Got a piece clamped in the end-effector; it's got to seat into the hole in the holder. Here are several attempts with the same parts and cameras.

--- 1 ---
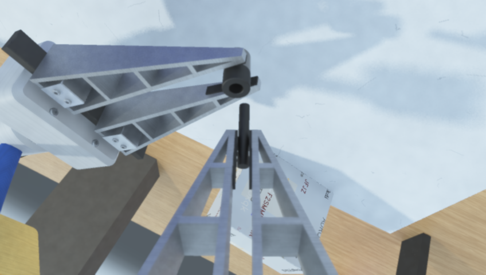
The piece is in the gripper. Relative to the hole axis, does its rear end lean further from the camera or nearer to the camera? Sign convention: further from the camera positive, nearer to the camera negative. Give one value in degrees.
8

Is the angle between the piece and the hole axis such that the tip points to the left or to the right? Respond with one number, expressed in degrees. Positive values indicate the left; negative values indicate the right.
0
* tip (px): (244, 105)

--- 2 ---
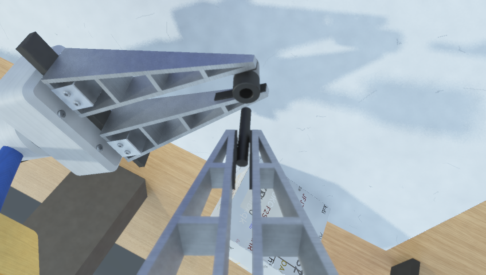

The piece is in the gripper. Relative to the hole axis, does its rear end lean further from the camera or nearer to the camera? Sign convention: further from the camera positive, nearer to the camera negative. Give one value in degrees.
0

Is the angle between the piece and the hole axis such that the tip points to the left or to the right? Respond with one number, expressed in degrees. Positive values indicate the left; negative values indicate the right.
-3
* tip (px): (246, 110)

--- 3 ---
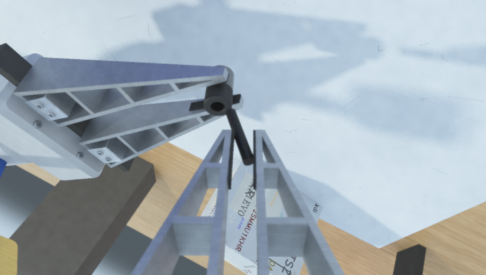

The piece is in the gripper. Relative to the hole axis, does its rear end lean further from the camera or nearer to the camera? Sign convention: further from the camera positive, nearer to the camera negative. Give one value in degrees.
-7

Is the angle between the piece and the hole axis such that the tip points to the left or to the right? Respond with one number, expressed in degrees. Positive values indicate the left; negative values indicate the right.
17
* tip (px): (230, 112)

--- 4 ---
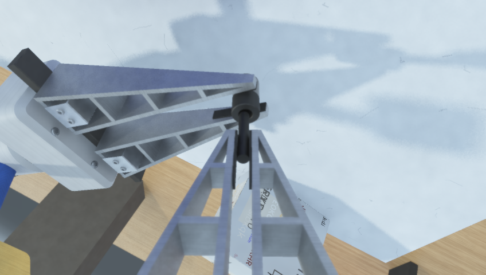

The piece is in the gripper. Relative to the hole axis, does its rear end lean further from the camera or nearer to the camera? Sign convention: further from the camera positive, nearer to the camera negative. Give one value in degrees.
-11

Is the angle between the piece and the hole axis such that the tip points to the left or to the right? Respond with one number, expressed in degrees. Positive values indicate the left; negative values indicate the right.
0
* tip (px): (244, 116)

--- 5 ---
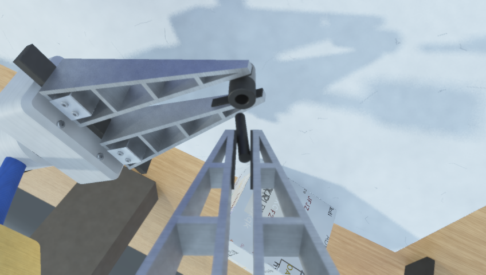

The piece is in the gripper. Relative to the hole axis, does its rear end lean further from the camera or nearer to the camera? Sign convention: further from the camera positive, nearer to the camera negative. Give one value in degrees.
-13

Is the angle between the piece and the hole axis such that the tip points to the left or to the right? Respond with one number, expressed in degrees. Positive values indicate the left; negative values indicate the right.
5
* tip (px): (240, 117)

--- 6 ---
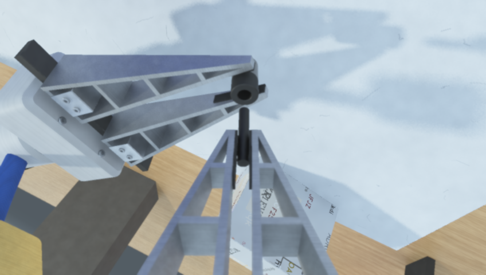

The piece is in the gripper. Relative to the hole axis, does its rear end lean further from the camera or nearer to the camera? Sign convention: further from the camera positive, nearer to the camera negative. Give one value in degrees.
0

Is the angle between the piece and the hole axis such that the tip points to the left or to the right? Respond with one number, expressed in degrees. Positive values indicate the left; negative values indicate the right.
0
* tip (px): (244, 110)

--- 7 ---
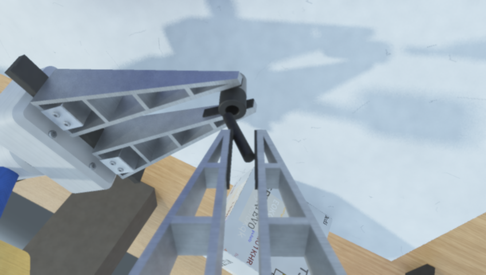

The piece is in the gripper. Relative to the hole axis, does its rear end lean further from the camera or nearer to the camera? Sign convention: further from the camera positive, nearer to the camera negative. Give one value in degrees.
-11

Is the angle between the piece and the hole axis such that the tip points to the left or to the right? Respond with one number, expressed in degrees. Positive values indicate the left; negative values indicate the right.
19
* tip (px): (227, 116)

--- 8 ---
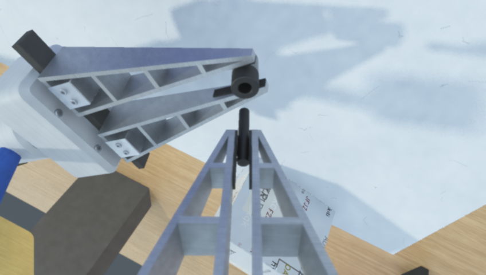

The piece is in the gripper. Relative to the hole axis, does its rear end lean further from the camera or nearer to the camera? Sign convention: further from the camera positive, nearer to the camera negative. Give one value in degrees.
0

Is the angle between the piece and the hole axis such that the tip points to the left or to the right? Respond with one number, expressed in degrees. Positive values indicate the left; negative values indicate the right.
0
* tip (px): (244, 111)
